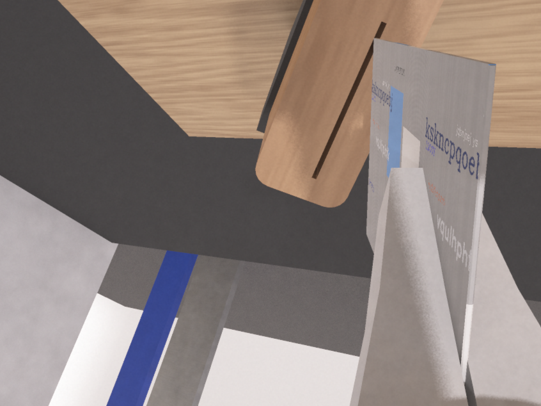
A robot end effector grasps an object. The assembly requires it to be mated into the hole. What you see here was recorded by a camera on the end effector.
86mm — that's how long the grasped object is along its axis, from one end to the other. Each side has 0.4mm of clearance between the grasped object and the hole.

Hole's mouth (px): (346, 105)
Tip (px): (371, 140)
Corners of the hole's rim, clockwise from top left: (380, 23), (385, 25), (316, 177), (312, 175)
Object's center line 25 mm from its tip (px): (387, 162)
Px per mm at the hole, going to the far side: 3.1
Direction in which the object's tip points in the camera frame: [-0.01, -0.27, 0.96]
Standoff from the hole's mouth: 25.6 mm
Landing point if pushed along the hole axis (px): (365, 109)
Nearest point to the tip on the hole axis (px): (349, 136)
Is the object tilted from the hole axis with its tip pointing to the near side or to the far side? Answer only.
Far side
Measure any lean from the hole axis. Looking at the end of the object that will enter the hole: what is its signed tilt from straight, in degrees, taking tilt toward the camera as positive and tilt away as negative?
-9.6°
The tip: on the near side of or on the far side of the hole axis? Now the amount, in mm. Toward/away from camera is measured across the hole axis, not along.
Far side, 2.1 mm
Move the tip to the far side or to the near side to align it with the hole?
Near side
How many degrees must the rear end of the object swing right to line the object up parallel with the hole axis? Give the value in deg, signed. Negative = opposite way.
-5.7
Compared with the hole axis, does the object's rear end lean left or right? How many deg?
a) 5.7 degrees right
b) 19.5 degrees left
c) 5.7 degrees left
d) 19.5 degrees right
a
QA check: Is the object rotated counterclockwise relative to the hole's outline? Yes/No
Yes
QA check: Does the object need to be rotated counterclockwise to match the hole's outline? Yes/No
No
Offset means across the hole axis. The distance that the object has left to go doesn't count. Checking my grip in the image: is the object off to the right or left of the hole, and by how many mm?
Right, 5.6 mm
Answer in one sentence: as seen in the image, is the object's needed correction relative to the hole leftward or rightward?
Its needed correction is leftward.
